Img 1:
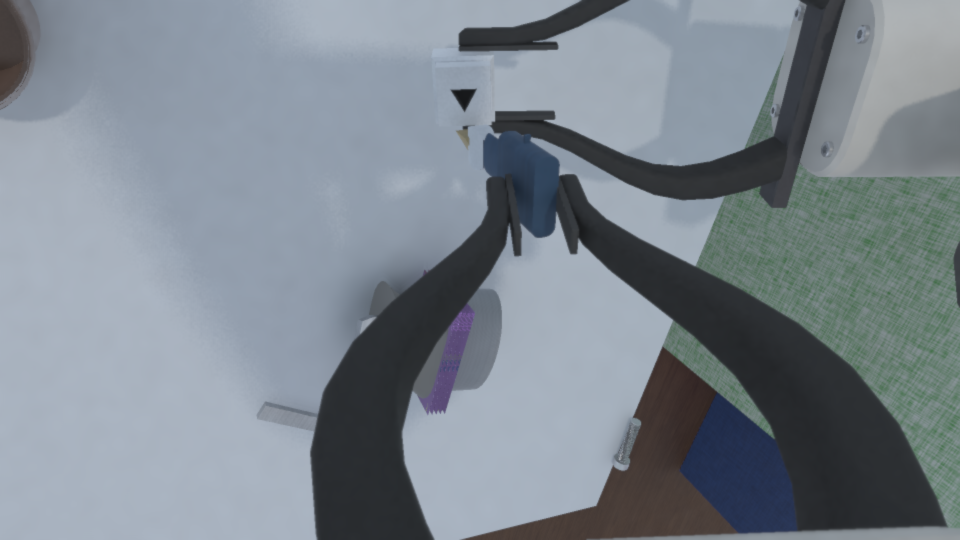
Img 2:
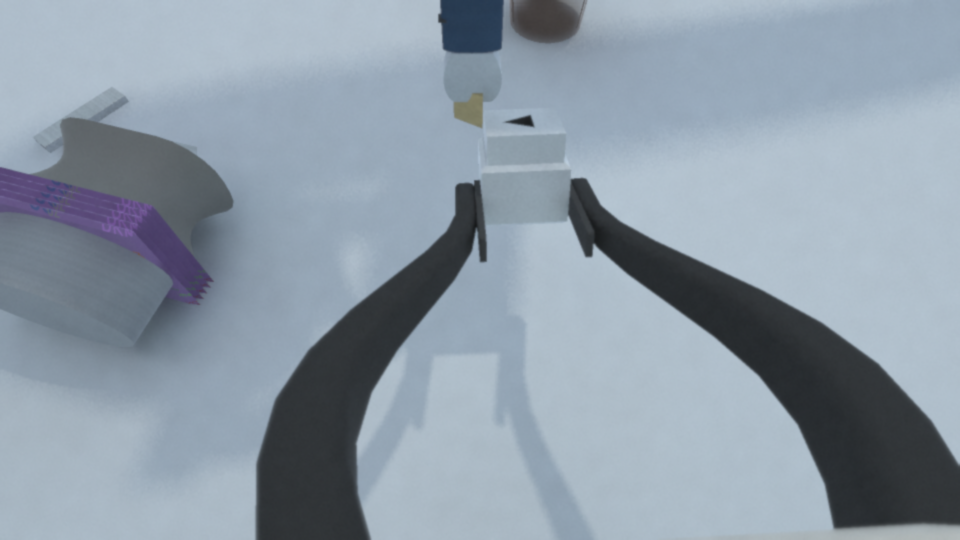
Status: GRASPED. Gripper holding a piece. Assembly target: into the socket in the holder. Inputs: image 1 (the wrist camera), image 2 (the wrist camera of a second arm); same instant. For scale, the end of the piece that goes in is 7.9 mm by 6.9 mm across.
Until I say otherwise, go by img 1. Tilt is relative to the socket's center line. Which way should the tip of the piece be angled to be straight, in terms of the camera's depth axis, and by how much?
Toward the camera, 2°

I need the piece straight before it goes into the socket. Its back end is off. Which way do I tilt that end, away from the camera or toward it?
Away from the camera.

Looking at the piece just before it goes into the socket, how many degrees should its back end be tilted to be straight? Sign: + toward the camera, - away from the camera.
-2°

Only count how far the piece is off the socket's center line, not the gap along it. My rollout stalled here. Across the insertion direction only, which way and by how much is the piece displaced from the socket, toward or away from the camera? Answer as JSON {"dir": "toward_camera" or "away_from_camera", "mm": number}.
{"dir": "away_from_camera", "mm": 12.1}

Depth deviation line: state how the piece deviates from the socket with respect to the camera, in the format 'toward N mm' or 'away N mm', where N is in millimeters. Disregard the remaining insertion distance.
away 12.1 mm

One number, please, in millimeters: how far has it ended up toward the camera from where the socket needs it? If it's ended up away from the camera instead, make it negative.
-12.1 mm

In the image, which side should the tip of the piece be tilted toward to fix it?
Right

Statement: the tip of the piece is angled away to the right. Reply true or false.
false

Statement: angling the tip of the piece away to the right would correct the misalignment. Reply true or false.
true

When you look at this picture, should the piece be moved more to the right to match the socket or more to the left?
left

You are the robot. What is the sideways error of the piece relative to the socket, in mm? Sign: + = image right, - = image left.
+0.9 mm

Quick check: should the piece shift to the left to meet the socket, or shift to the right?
It should shift to the left.
